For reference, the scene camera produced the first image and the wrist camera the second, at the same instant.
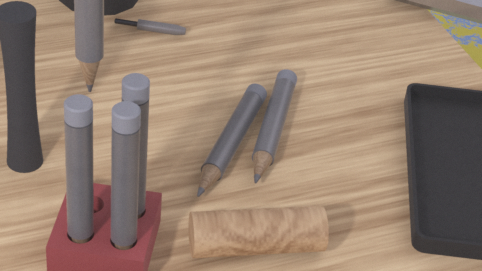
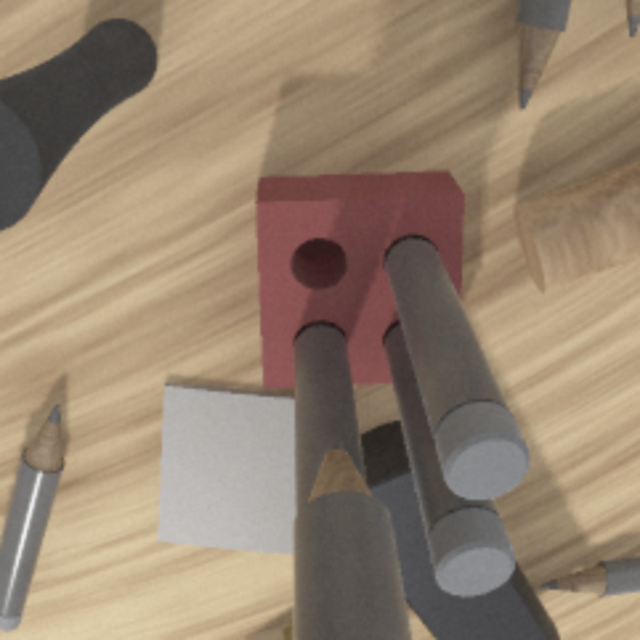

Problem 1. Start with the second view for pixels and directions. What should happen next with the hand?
It's lined up and straight, so slide it straight in.
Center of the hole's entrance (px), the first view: x=90, y=204
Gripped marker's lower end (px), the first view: x=89, y=91
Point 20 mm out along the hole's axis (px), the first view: x=90, y=179
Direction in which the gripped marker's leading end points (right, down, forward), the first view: [-0.08, 0.76, 0.64]
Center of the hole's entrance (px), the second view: x=319, y=264
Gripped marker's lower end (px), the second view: x=335, y=439
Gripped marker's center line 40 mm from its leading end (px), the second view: x=348, y=595
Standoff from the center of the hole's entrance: 83.9 mm
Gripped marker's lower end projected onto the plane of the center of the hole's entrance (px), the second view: x=319, y=263
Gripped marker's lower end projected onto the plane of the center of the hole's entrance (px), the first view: x=90, y=203
